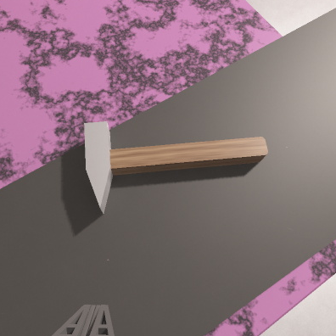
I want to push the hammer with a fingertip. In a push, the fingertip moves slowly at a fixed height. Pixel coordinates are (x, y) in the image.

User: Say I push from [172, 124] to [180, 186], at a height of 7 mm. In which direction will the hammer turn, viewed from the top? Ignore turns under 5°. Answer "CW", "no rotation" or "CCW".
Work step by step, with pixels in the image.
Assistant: In the image, it goes mostly down.
The center of mass is at [108, 159].
The push's line passes right of the center of mass.
Pushing down, right of the center of mass, turns it clockwise.
Answer: CW
